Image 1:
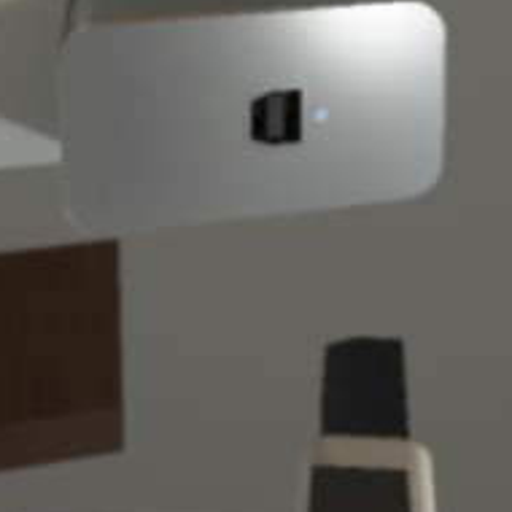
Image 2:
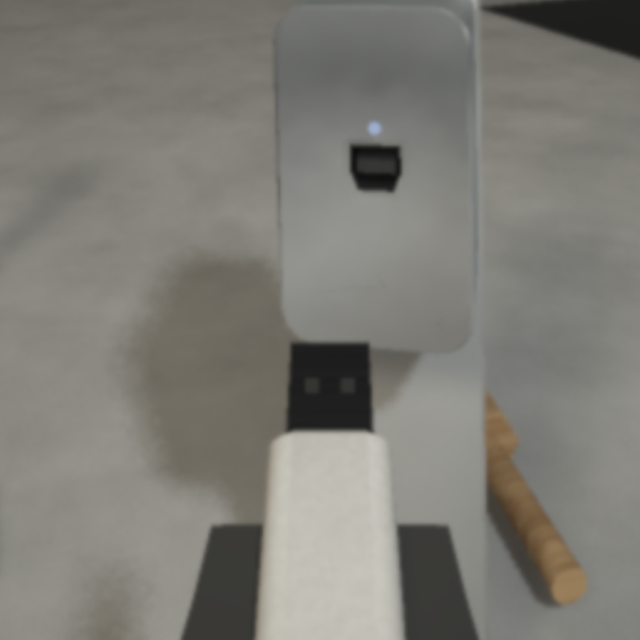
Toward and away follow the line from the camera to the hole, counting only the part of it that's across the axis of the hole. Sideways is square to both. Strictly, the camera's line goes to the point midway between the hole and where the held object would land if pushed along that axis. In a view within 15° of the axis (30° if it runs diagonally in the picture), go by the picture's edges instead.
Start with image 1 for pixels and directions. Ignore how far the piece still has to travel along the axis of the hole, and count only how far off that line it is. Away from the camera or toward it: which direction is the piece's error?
Away from the camera.
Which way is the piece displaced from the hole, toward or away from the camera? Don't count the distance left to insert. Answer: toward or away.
away
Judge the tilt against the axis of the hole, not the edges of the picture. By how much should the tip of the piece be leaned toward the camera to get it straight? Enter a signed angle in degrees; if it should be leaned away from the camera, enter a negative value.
-4.7°
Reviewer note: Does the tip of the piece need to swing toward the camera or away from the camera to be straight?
The tip needs to swing 4.7° away from the camera.
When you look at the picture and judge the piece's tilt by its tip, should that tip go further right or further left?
The tip should go further left.
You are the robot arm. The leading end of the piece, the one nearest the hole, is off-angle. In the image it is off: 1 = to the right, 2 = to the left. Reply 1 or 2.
1
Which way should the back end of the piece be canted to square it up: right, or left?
It should be canted right.
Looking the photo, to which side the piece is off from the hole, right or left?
Left
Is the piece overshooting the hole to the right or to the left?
left
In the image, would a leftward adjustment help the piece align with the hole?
No
